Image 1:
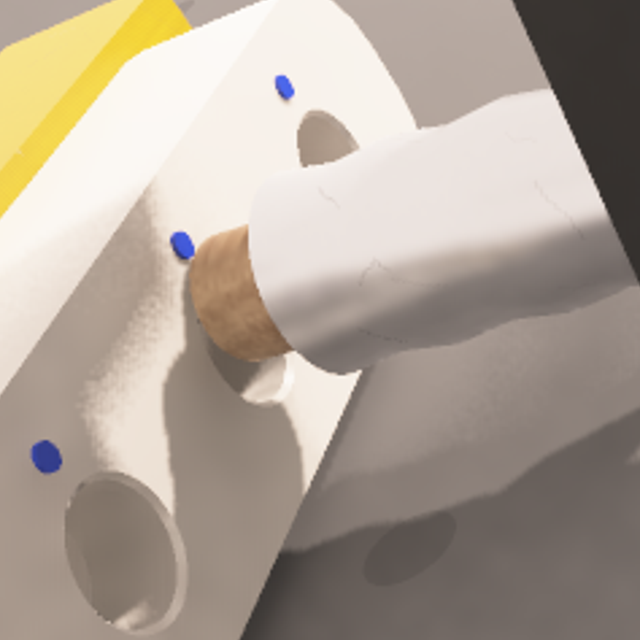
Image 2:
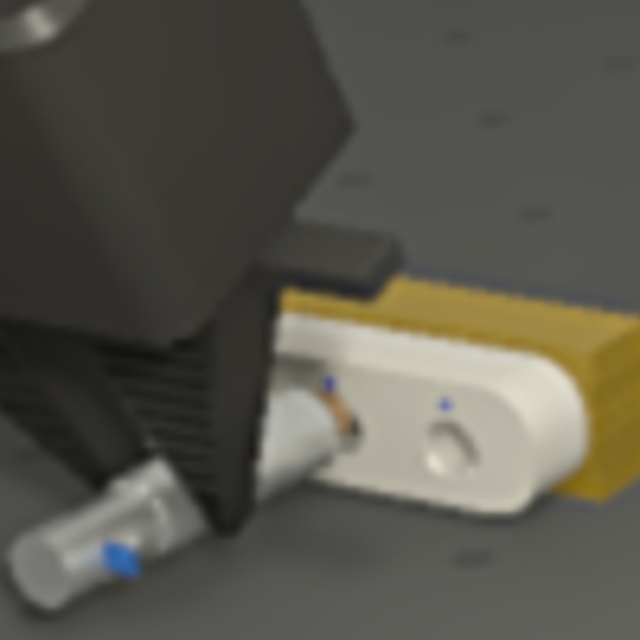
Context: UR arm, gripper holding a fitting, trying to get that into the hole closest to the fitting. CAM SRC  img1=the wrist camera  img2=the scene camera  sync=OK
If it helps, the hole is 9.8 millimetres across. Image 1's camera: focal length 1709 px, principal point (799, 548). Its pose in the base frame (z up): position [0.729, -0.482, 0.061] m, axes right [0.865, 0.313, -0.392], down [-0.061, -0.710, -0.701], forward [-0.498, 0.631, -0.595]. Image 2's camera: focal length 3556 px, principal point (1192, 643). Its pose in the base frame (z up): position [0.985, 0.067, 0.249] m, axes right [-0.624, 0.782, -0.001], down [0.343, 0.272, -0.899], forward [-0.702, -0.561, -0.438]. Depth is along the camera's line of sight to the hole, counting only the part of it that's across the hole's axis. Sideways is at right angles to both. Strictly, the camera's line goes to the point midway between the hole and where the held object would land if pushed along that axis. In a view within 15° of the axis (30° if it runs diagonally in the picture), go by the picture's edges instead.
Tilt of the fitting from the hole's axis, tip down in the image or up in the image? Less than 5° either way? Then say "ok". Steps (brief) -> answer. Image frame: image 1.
Tip at (233, 299)
20 mm back along its center line: (467, 227)
If it were straight, that would be at (470, 215)
The difference has a component of 10.9 px down in the image
At about 15.07 px/mm, that's 10.9 / 15.07 = 0.7 mm
Its tail end leans asin(0.7 / 20) = 2° that way, so its tip points up in the image
Answer: ok

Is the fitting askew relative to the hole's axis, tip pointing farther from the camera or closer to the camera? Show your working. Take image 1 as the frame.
If it were straight, the fitting would be seen about 56° from end-on
It's seen about 54° from end-on
Its tail end leans 56 - 54 = 2° closer to the camera, so its tip points farther from the camera
Answer: Farther

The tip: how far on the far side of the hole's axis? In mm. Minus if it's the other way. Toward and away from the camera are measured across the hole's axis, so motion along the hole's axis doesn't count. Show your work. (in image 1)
Image 1: tip at (233, 299), hole at (247, 335)
Image 2: tip at (332, 413), hole at (335, 427)
Let g be the gap along the axis, d the offset away from image 1's camera, and s the offset downward in image 1
s ≈ -2.8 mm
In image 1 it looks 0.0 mm out along the axis: 0.83 g + 0.55 d + 0.01 s = 0.0
In image 2 it looks -2.3 mm across the axis (down is positive): 0.85 d + 0.53 s = -2.3
Solving: g = 0.7 mm, d = -1.0 mm
Answer: -1.0

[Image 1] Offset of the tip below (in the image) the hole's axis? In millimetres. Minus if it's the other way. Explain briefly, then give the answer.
Tip at (233, 299), hole at (247, 335)
Gap along the axis ≈ 0.7 mm
Pushed straight in, it lands at (225, 302)
Its miss has a component of 39.2 px up in the image
Scale that way ≈ 14.13 px/mm
Offset = 39.2 / 14.13 = 2.8 mm
Answer: -2.8
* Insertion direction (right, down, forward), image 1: [-0.92, 0.24, 0.32]
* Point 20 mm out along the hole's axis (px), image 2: (264, 469)
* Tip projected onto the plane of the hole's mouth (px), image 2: (335, 412)
